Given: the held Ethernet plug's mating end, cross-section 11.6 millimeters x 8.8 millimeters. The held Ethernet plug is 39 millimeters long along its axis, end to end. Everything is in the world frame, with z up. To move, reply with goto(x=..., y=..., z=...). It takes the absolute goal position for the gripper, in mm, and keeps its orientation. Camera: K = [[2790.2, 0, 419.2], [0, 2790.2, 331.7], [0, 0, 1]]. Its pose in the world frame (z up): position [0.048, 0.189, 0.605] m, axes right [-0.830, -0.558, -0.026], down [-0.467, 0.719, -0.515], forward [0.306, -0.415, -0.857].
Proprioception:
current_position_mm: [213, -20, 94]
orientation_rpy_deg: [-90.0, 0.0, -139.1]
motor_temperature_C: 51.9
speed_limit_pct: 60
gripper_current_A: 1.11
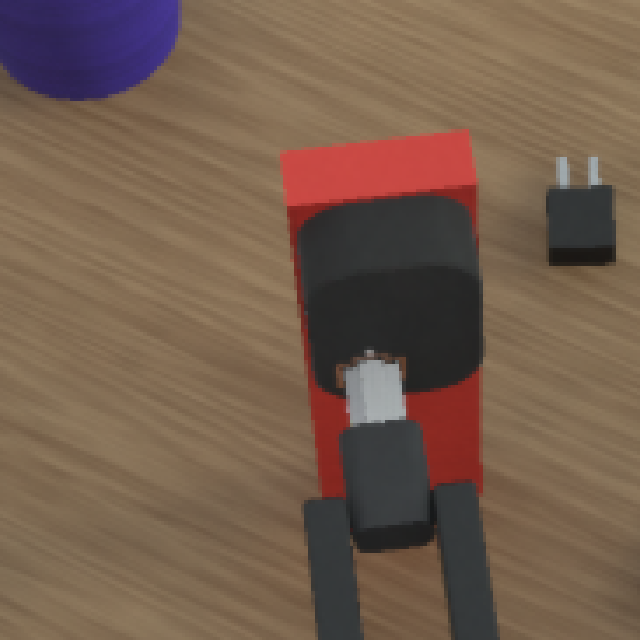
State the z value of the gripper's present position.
94

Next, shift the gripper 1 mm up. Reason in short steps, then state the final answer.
Now at [213, -20, 94]
Move by [0, 0, 1]
x: 213 + 0 = 213
y: -20 + 0 = -20
z: 94 + 1 = 95
=> goto(x=213, y=-20, z=95)
